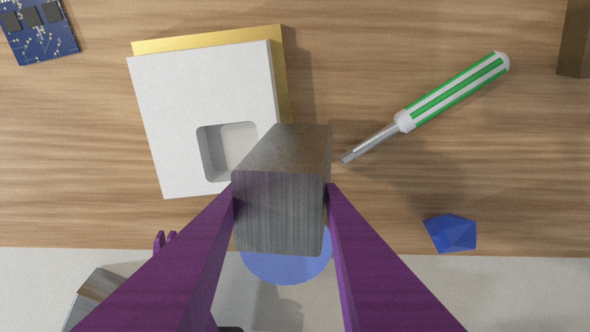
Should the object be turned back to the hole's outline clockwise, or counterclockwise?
counterclockwise
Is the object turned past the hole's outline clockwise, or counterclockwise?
clockwise
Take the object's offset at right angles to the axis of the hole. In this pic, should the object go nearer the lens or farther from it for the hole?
Farther
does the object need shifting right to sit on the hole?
no
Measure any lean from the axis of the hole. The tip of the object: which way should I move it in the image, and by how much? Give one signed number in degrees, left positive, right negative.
8°
